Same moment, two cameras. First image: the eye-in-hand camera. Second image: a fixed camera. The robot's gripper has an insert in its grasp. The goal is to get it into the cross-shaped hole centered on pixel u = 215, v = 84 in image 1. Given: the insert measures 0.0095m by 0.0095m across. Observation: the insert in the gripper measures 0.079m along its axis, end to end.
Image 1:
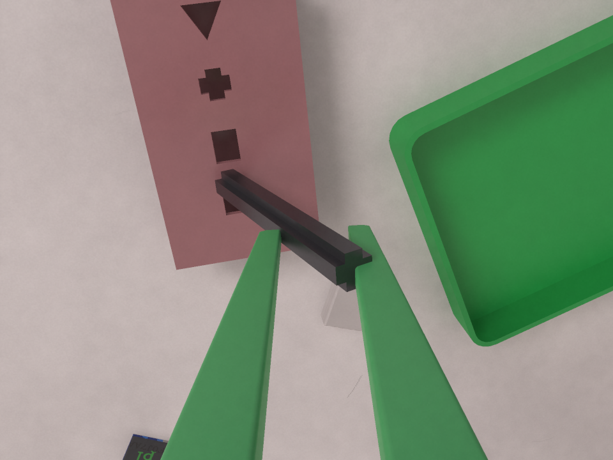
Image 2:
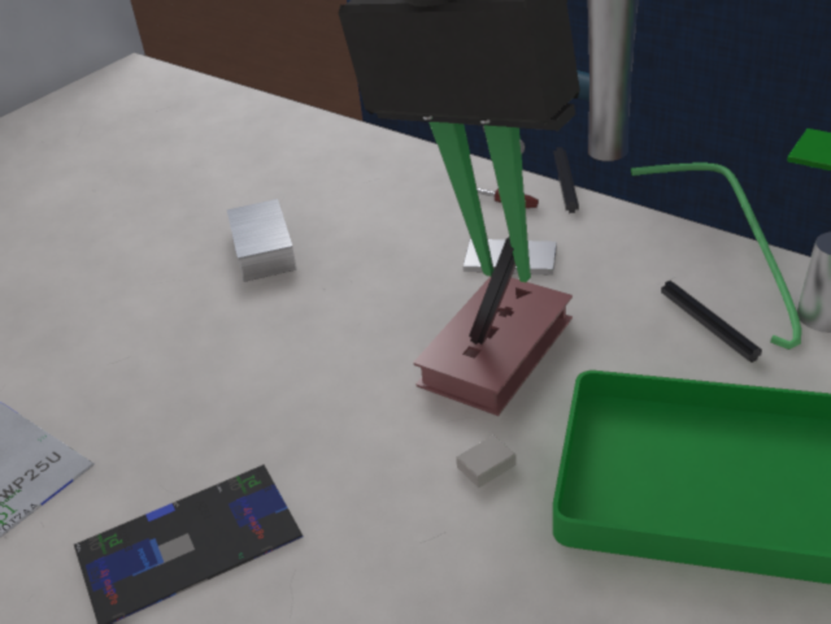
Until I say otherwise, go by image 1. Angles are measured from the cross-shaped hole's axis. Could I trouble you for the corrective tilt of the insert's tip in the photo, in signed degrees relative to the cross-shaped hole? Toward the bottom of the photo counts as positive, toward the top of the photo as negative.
-4°
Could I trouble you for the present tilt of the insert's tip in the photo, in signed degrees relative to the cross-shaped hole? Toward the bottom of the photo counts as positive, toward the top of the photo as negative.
+4°
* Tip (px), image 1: (228,183)
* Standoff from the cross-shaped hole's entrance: 0.33 cm
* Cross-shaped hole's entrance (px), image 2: (505,311)
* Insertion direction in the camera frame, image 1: [-0.16, -0.42, 0.90]
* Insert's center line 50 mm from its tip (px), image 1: (294,228)
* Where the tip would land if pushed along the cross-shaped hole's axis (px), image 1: (228,180)
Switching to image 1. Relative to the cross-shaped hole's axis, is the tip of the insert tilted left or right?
Left
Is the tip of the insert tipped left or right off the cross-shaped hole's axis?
Left
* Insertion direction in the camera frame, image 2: [0.08, 0.79, 0.61]
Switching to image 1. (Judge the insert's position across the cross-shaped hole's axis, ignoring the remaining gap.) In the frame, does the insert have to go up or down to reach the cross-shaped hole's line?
It has to go up in the frame.
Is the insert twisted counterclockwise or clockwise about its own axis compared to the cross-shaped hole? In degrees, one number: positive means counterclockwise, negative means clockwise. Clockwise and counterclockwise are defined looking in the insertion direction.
-2
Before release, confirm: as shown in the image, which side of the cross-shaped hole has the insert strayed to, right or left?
Right
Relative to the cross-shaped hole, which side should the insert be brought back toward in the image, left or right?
Left
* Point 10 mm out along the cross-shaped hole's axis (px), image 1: (215,90)
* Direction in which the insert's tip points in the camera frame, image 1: [-0.47, -0.31, 0.82]
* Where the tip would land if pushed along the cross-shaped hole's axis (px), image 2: (477,342)
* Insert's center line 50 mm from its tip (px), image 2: (500,279)
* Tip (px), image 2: (477,338)
